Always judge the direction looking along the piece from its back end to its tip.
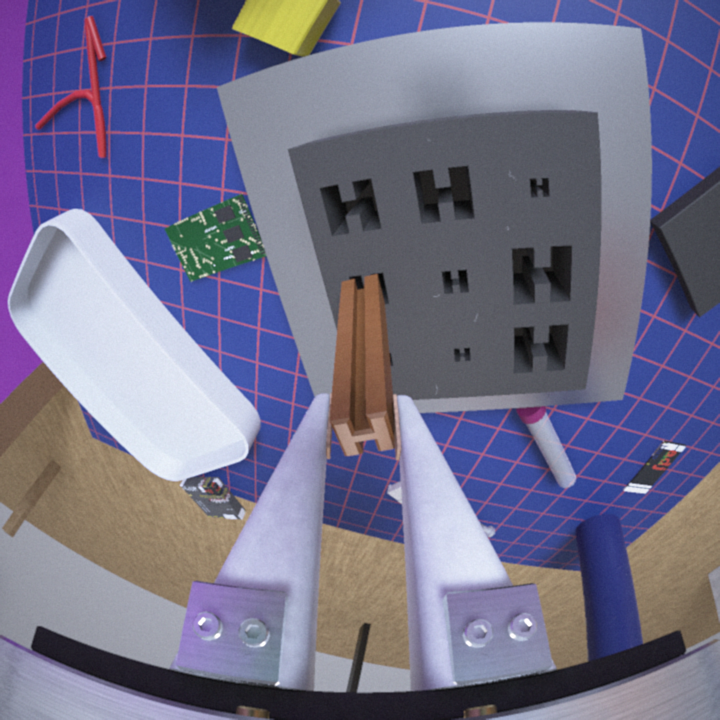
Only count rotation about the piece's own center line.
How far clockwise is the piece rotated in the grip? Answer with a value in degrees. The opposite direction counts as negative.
-16
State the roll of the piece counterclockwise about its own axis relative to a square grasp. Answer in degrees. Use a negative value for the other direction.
16
